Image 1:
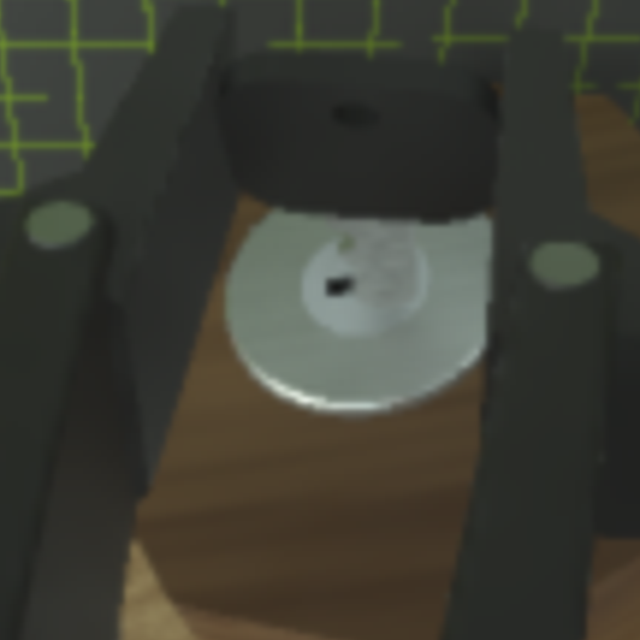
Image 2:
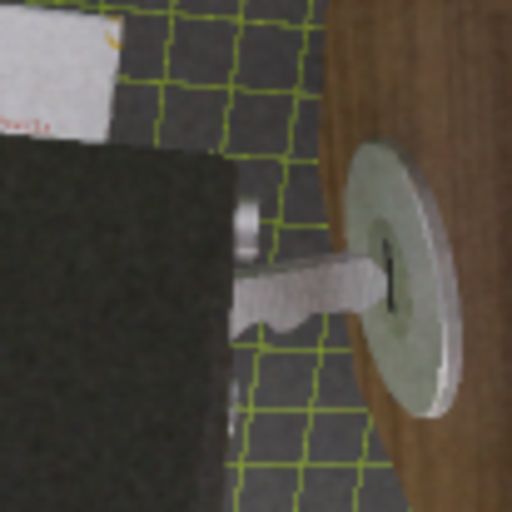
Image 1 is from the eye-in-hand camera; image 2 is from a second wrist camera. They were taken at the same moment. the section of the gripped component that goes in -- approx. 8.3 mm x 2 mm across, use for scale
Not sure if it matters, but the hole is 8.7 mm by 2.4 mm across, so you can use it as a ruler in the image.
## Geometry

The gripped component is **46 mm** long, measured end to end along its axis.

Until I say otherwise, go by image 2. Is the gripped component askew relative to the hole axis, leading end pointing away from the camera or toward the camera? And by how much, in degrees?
away, 12°

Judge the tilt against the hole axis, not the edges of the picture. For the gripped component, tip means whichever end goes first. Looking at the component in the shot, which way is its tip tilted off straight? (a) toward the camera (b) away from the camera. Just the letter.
b

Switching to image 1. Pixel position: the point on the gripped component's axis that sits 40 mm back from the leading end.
(358, 108)

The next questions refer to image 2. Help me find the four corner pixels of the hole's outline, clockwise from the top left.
(383, 238), (391, 245), (395, 317), (388, 309)

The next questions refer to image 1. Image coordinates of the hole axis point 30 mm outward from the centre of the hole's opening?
(312, 103)

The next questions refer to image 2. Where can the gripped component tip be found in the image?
(382, 282)

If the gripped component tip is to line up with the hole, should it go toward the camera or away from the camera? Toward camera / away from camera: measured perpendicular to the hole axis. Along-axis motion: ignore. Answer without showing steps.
away

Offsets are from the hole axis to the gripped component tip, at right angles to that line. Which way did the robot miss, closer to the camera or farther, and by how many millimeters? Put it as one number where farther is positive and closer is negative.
-4.4 mm

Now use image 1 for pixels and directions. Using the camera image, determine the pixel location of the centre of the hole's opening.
(365, 282)

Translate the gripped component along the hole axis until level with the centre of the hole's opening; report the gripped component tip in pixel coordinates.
(382, 310)

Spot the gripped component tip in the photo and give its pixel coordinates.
(379, 298)

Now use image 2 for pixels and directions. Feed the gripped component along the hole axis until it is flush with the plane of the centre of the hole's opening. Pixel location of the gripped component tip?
(401, 278)

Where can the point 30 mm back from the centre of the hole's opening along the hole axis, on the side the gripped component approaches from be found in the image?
(129, 326)

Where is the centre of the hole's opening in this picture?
(389, 278)

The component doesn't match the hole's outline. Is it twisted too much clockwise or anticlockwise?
clockwise

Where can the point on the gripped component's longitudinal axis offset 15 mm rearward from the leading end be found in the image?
(260, 303)

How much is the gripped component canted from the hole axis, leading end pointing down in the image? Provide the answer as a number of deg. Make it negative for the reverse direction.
0

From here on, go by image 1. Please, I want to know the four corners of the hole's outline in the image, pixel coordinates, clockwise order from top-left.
(325, 280), (402, 266), (405, 283), (327, 297)

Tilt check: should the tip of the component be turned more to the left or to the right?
right
